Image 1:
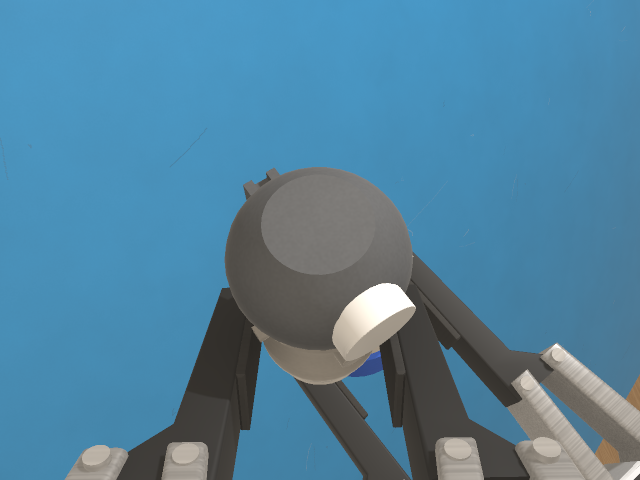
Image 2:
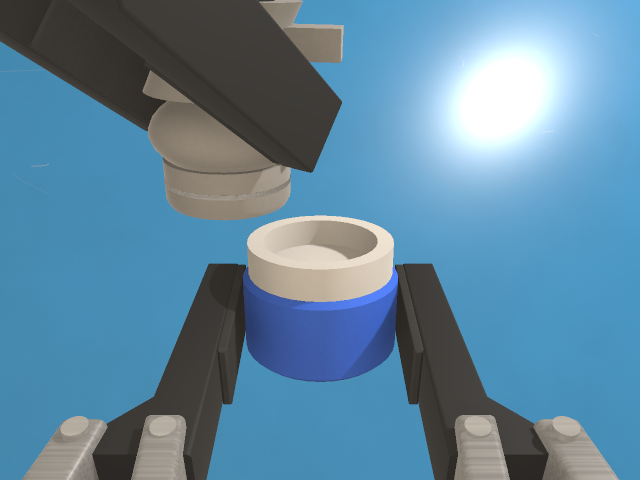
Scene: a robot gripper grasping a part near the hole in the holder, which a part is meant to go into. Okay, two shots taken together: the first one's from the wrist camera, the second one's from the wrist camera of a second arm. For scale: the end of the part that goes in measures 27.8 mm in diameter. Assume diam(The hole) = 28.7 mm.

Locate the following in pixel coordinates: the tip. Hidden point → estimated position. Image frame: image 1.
[320, 339]
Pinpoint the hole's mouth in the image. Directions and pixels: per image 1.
[354, 295]
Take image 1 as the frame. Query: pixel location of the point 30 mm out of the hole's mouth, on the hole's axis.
[355, 253]
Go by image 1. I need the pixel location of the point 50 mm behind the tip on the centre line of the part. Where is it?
[318, 269]
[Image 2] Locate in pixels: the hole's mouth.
[320, 239]
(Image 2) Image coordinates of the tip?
[229, 198]
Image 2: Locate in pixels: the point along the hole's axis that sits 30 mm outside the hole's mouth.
[320, 118]
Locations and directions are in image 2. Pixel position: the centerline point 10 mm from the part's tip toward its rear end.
[227, 155]
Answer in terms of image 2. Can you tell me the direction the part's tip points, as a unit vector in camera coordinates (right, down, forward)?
[-0.02, 0.91, 0.42]
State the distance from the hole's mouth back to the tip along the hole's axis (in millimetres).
13.4 mm
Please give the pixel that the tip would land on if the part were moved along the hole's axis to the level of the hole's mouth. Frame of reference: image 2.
[232, 252]
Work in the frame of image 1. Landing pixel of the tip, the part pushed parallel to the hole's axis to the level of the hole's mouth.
[322, 353]
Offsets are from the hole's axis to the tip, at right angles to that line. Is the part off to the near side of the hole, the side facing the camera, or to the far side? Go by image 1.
near
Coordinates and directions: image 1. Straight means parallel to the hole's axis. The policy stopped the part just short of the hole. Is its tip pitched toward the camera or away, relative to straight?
Its tip is pitched away from the camera.
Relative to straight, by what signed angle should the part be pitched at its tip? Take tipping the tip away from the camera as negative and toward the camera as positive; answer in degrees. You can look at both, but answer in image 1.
+2°
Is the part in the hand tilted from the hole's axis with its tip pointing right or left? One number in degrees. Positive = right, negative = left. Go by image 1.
-3
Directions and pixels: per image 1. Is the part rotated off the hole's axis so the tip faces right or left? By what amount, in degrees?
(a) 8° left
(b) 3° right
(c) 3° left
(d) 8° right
c
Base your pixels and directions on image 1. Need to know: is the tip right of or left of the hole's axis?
Left
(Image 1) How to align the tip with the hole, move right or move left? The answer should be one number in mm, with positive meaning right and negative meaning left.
11.8
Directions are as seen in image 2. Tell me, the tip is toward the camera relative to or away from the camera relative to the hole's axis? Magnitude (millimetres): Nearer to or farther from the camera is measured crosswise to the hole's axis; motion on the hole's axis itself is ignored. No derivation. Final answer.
Toward, 7.0 mm
